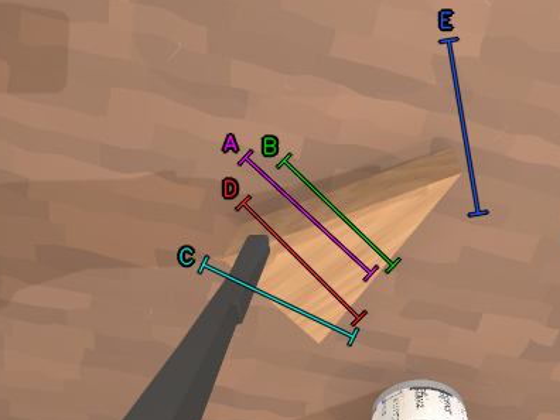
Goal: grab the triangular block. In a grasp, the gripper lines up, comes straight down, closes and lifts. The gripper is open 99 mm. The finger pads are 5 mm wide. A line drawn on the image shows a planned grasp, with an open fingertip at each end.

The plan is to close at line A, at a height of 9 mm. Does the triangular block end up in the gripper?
Yes.
